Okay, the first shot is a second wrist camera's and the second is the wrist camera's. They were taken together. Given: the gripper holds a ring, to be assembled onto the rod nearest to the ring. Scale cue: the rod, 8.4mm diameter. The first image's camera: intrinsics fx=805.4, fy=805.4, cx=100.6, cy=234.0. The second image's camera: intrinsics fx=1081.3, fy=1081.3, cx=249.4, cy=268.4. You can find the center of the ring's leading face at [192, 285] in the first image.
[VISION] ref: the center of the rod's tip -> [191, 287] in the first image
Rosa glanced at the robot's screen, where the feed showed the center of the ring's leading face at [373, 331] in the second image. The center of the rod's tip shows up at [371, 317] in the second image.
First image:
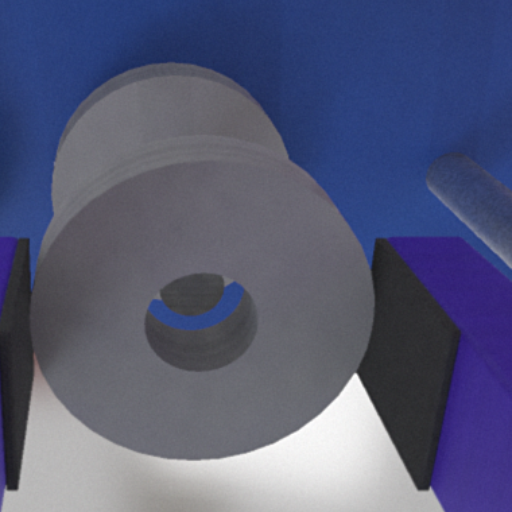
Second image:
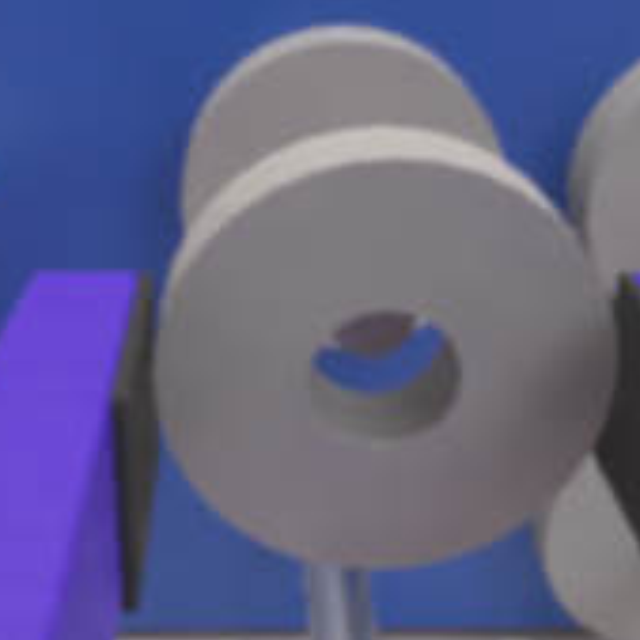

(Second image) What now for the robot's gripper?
It's lined up and straight, so slide it straight on.
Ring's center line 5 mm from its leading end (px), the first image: [197, 304]
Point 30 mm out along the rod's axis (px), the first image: [224, 435]
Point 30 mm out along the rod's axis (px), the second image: [417, 502]
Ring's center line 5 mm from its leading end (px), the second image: [378, 356]
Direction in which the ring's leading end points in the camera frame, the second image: [0.00, -0.38, 0.92]
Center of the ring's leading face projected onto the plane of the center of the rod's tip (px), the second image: [371, 326]
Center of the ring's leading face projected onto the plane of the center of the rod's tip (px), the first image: [191, 281]
